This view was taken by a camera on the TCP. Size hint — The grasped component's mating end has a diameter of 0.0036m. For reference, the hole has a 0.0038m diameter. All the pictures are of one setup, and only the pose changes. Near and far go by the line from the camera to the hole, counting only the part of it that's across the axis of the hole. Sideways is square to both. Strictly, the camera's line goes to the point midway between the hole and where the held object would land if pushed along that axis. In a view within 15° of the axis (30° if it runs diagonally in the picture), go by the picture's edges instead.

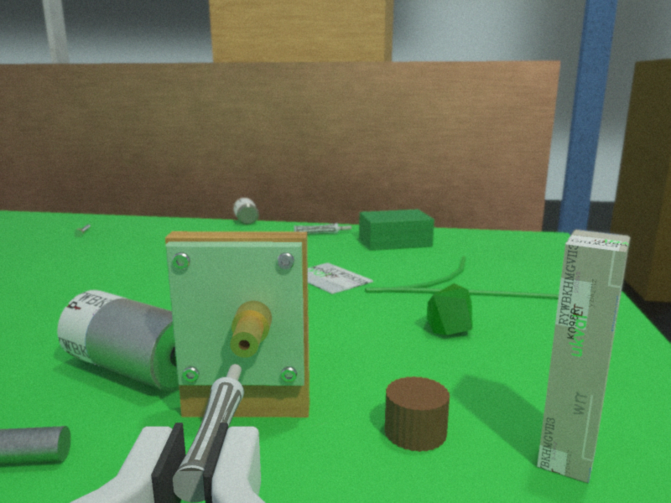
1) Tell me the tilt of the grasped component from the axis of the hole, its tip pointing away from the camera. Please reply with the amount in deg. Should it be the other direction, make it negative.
0
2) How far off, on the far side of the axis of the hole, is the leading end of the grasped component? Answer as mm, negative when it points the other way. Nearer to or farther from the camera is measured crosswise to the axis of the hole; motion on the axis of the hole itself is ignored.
0.0
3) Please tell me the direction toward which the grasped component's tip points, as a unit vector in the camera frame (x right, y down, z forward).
[0.01, -0.29, 0.96]
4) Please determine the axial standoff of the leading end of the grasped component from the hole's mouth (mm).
16.3 mm

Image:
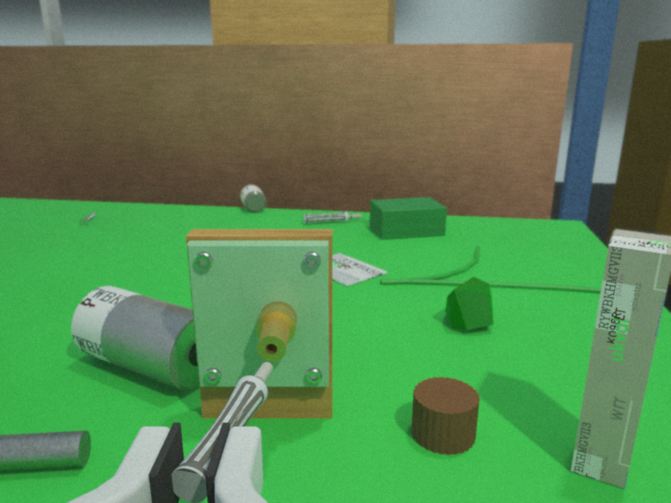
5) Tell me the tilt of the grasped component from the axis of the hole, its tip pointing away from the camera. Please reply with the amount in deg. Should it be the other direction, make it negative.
-3
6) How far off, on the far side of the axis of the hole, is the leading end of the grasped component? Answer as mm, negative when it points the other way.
0.0
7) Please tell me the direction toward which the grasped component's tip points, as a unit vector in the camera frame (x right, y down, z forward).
[0.22, -0.32, 0.92]
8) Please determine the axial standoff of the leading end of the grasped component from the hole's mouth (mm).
11.1 mm

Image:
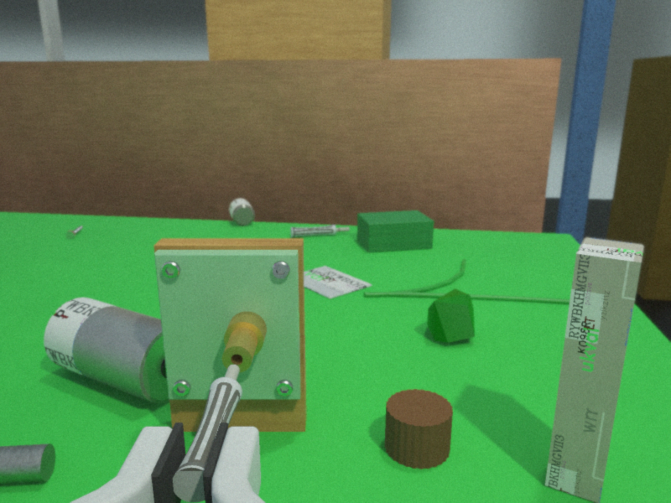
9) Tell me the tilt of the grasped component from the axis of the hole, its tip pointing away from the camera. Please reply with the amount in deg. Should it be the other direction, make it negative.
0
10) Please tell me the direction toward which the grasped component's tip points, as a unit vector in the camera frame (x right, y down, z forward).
[0.00, -0.29, 0.96]
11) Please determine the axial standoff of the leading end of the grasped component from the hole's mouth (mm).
6.2 mm

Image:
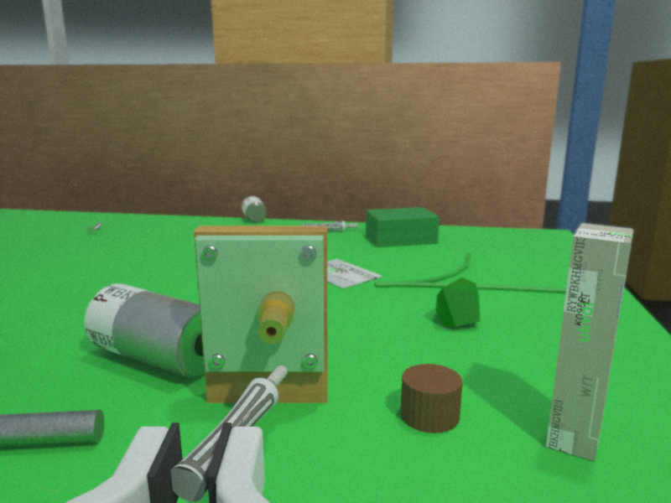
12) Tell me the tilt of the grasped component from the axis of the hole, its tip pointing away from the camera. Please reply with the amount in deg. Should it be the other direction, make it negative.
-6
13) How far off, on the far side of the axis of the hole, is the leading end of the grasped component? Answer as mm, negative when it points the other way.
-3.1
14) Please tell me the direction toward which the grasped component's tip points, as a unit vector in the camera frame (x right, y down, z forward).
[0.33, -0.30, 0.90]
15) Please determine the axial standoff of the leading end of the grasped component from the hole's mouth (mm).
30.3 mm

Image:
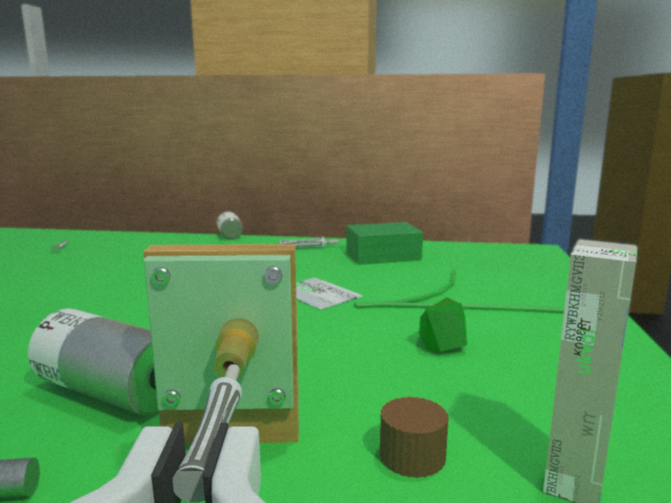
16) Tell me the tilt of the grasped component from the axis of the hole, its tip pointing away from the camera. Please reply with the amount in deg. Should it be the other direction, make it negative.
-2
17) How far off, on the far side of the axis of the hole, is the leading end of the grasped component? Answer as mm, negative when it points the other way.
-0.6
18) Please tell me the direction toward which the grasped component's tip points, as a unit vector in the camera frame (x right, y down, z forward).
[0.00, -0.29, 0.96]
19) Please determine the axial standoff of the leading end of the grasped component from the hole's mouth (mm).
2.1 mm

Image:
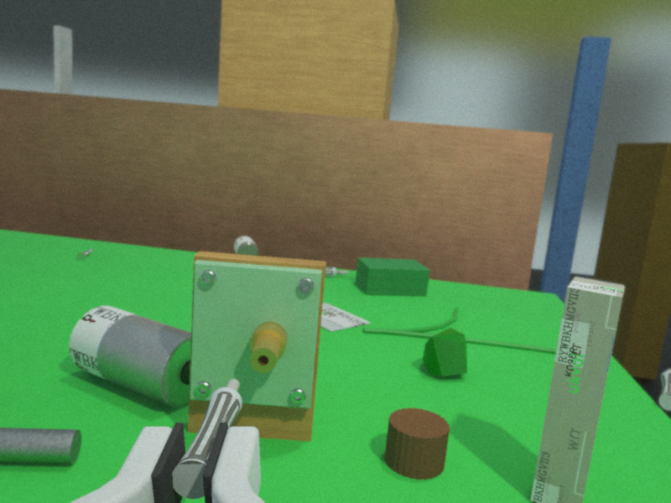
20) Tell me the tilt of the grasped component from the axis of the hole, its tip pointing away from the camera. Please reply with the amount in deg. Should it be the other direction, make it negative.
1
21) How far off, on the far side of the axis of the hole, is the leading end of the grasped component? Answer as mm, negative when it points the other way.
-0.5
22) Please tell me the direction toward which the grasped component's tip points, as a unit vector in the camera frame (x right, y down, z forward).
[0.00, -0.17, 0.99]
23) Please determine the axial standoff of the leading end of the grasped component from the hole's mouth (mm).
24.8 mm

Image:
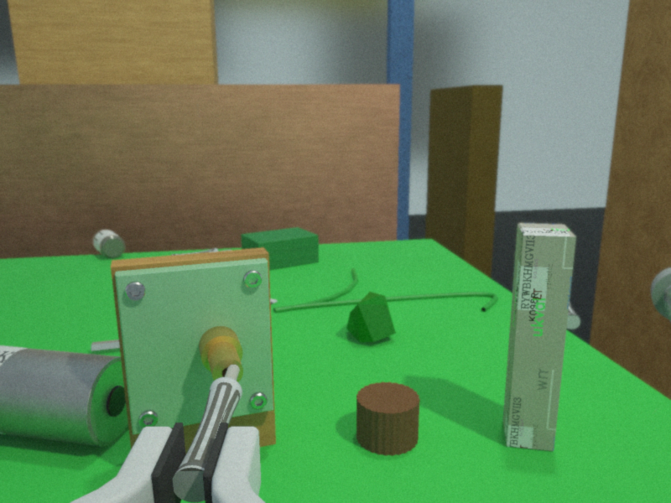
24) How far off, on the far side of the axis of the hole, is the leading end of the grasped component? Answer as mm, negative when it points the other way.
-0.8
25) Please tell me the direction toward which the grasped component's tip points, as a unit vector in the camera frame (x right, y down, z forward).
[0.00, -0.29, 0.96]
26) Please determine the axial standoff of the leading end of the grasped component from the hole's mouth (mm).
0.7 mm

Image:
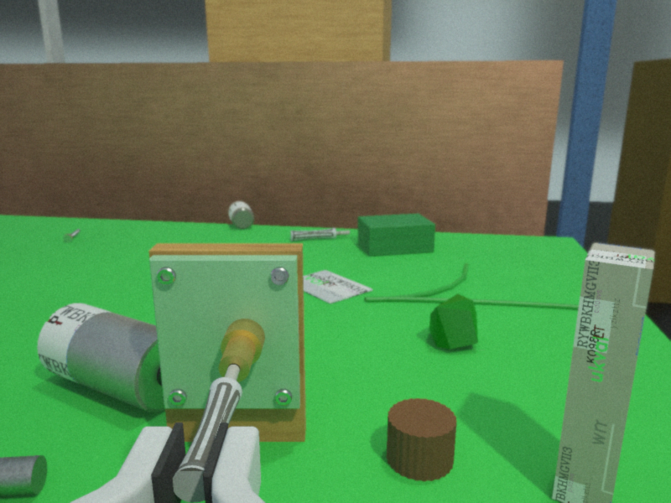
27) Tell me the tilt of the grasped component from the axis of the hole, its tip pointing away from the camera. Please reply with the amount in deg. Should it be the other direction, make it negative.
0
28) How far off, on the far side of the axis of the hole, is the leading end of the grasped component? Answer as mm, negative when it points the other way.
0.0
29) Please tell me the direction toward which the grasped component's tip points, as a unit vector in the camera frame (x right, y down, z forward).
[0.00, -0.29, 0.96]
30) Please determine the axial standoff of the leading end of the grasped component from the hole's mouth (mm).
0.3 mm
